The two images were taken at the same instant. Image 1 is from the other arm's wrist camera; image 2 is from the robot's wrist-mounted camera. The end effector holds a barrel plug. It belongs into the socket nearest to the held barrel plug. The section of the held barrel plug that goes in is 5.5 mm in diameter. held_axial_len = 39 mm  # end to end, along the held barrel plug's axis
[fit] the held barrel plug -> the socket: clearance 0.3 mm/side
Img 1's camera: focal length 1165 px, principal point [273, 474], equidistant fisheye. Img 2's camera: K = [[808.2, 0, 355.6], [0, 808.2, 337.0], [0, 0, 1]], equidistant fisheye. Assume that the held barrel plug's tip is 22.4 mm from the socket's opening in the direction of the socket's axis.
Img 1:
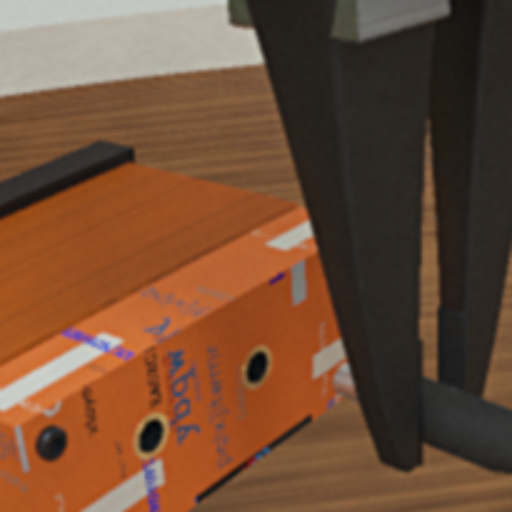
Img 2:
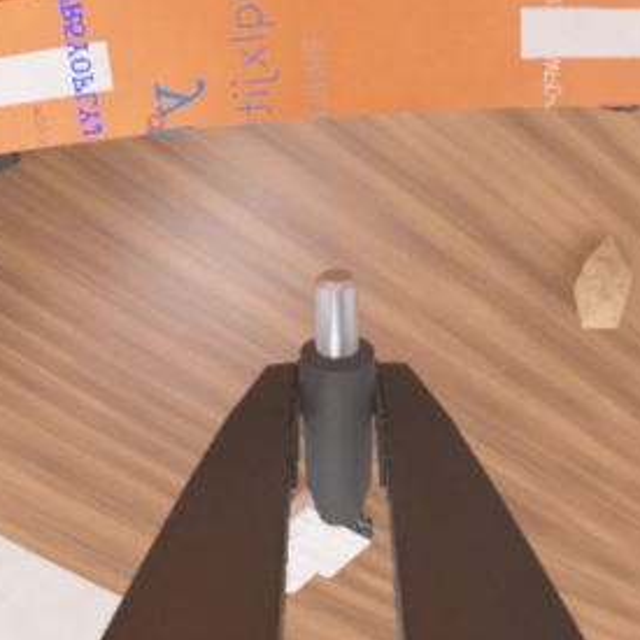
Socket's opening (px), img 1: [257, 367]
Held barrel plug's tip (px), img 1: [340, 377]
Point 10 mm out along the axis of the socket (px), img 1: [300, 383]
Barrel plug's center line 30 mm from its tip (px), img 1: [492, 436]
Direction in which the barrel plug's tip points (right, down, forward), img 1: [-0.72, -0.34, 0.60]
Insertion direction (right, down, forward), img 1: [-0.77, -0.33, 0.55]
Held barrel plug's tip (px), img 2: [336, 275]
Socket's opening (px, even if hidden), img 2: [361, 78]
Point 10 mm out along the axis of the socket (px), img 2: [366, 156]
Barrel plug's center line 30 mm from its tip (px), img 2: [338, 465]
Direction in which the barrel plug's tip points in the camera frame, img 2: [0.00, -0.86, -0.51]
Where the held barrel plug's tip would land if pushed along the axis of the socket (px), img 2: [321, 97]
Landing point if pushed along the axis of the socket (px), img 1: [237, 340]

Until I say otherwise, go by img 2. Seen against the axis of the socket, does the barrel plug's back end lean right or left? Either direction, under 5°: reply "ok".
ok

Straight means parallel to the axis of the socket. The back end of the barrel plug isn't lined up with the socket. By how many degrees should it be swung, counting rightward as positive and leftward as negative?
+3.9°

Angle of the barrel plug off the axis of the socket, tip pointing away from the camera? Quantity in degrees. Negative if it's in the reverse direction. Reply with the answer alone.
1.4

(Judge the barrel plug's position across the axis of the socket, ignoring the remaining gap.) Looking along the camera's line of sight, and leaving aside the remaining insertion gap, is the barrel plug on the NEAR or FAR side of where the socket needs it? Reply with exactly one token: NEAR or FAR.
NEAR

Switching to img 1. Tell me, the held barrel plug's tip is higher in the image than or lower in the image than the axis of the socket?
Higher

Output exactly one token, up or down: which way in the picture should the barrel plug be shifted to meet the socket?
down
